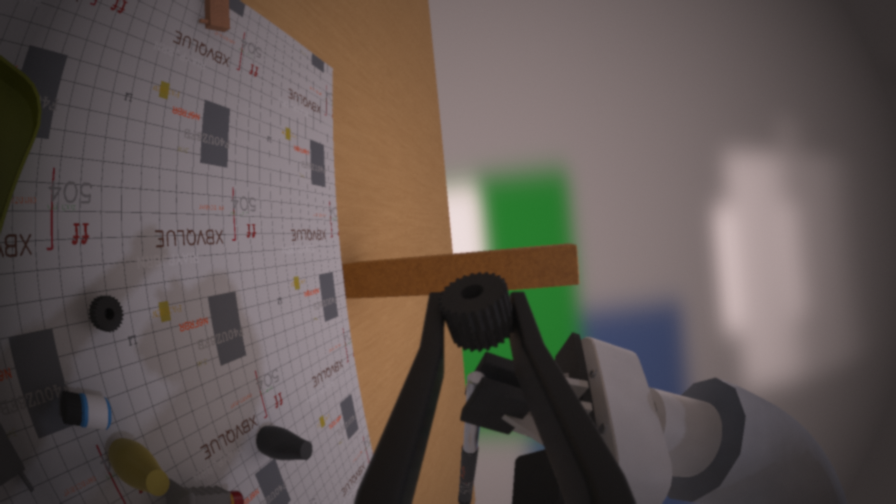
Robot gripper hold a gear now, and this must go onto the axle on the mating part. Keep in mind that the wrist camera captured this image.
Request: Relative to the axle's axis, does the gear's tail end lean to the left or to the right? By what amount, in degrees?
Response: Left, 16°
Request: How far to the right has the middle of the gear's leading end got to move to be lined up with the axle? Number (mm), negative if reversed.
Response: -1
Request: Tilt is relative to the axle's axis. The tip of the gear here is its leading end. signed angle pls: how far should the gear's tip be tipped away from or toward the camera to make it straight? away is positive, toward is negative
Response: -2°
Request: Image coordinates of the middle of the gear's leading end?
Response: (483, 328)
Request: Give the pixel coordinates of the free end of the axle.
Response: (476, 377)
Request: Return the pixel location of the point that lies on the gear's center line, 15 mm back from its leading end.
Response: (473, 298)
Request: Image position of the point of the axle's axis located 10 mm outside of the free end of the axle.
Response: (477, 361)
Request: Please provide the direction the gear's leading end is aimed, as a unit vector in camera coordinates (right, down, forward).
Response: [0.28, 0.85, 0.44]
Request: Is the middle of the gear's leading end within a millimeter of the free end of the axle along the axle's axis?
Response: No
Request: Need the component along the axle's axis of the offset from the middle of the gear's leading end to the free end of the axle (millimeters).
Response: 27 mm
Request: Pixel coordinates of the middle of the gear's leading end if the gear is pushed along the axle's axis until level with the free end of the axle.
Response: (479, 376)
